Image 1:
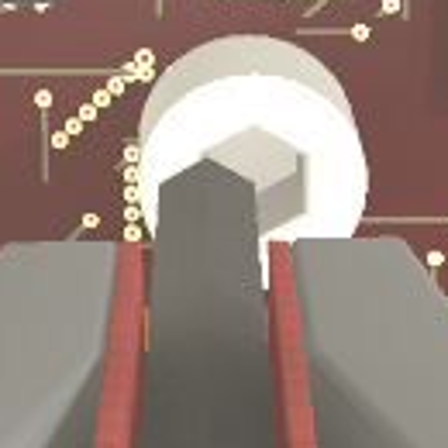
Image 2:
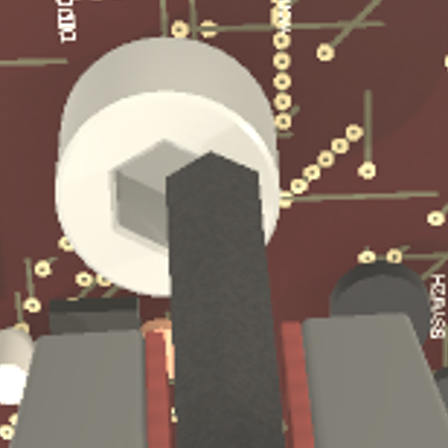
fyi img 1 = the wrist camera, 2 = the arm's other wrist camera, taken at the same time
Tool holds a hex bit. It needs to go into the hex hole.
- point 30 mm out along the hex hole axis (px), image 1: [277, 382]
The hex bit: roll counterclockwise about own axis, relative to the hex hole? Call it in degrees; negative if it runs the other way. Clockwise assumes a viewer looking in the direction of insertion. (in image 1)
1.3
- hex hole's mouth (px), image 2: [168, 199]
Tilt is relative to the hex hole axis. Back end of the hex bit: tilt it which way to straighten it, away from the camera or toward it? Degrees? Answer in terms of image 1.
Away from the camera, 5.2°
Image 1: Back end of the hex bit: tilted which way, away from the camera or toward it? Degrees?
Toward the camera, 5.2°
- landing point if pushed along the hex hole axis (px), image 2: [213, 185]
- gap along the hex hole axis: 1.4 mm
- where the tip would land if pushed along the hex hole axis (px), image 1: [206, 200]
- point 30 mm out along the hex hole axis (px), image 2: [166, 430]
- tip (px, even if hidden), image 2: [213, 194]
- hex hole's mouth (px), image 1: [253, 187]
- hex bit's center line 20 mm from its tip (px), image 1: [207, 303]
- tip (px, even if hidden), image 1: [207, 207]
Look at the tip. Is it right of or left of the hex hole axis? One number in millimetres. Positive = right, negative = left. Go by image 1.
-3.2
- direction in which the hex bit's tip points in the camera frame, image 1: [-0.08, -0.34, 0.94]
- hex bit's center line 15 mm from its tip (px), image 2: [222, 319]
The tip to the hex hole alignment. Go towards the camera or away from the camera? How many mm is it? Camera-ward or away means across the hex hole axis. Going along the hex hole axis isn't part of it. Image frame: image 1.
0.6 mm towards
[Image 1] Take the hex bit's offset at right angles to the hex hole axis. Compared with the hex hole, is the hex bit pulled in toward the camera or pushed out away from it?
Pushed out
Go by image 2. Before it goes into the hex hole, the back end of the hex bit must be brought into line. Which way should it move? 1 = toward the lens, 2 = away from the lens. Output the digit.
1
